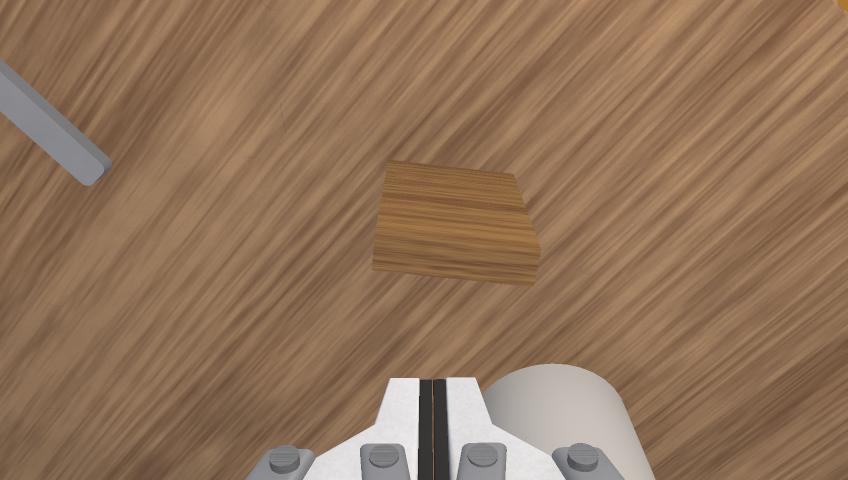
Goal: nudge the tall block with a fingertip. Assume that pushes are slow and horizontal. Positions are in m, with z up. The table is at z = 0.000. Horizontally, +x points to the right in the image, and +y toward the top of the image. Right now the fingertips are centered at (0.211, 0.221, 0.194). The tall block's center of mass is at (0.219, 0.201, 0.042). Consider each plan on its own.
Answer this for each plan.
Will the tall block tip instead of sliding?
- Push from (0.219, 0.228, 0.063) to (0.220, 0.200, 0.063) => Yes.
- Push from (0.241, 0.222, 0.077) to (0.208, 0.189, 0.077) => Yes.
